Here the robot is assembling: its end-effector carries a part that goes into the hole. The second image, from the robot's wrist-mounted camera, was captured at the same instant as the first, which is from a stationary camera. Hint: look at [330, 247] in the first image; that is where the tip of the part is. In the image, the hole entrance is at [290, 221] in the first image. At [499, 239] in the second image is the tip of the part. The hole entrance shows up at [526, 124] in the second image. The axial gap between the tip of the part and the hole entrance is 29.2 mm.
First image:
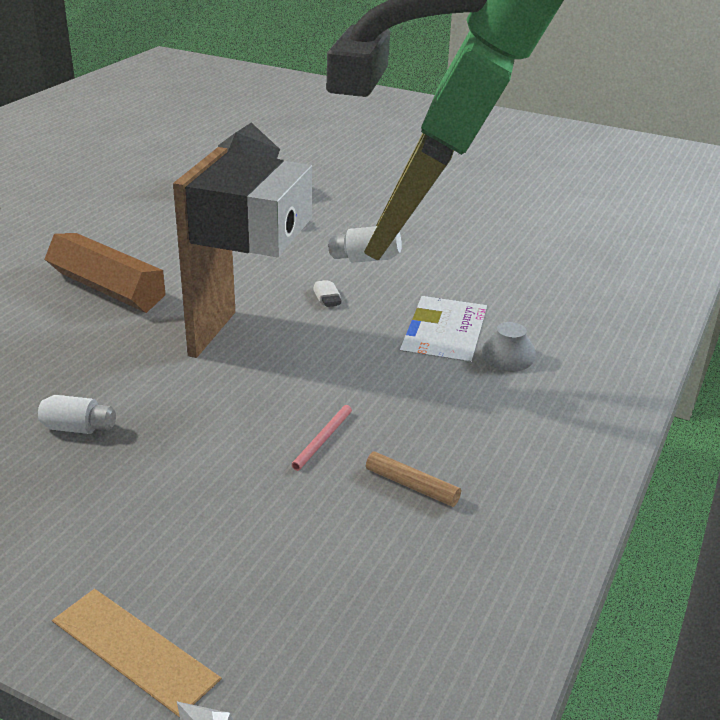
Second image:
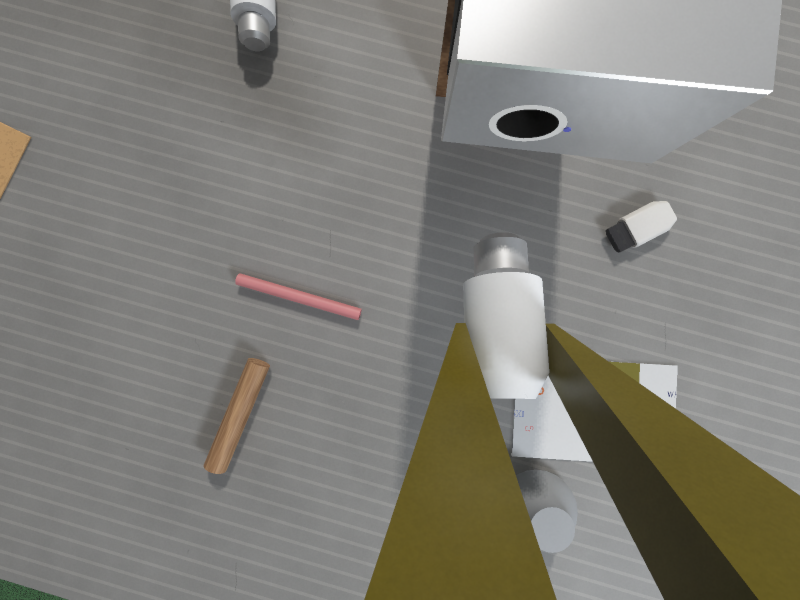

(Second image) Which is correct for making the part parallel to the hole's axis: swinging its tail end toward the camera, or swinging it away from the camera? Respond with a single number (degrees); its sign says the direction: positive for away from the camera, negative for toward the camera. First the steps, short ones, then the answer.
If it were straight, the part would be seen about 79° from end-on
It's seen about 68° from end-on
Its tail end leans 79 - 68 = 11° toward the camera, so its leading end points away from the camera
Final answer: 11
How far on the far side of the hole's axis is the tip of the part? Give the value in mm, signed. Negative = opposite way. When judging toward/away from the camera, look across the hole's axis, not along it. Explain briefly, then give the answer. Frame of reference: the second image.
The second image: leading end at [499, 239], hole at [526, 124]
The first image: leading end at [330, 247], hole at [290, 221]
Let g be the gap along the axis, d the offset away from the second image's camera, and s the offset to the right in the second image
s ≈ -4.1 mm
In the second image it looks 32.1 mm out along the axis: 0.9 g + 0.44 d + 0.01 s = 32.1
In the first image it looks 12.9 mm across the axis (down is positive): 0.77 d - 0.64 s = 12.9
Solving: g = 29.2 mm, d = 13.3 mm
Final answer: 13.3
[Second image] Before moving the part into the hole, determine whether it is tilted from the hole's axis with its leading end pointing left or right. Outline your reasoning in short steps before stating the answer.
Leading end at [499, 239]
30 mm back along its center line: [504, 337]
If it were straight, that would be at [488, 337]
The difference has a component of 15.9 px right
At about 3.48 px/mm, that's 15.9 / 3.48 = 4.6 mm
Its tail end leans asin(4.6 / 30) = 9° that way, so its leading end points left
Final answer: Left
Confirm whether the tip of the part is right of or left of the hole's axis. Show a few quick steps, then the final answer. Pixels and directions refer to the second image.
Leading end at [499, 239], hole at [526, 124]
Gap along the axis ≈ 29.2 mm
Pushed straight in, it lands at [509, 145]
Its miss has a component of 14.8 px left
Scale that way ≈ 3.58 px/mm
Offset = 14.8 / 3.58 = 4.1 mm
Final answer: Left
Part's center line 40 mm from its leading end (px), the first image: [388, 242]
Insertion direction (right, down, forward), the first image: [-0.95, -0.18, 0.24]
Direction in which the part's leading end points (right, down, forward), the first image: [-0.96, 0.06, 0.26]
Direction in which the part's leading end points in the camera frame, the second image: [0.01, -0.97, 0.24]
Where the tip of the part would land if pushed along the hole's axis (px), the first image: [289, 241]
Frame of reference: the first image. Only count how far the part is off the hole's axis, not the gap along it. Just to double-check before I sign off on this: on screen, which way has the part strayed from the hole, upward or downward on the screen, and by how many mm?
Downward, 12.9 mm
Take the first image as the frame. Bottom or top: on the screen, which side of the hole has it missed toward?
bottom
